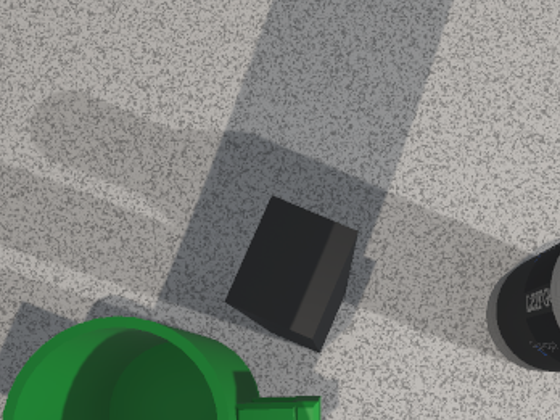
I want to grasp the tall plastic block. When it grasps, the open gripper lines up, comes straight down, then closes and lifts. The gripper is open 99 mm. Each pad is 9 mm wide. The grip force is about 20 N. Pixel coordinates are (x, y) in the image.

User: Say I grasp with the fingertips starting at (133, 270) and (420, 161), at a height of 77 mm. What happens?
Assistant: A finger catches its edge, and pushes it aside.
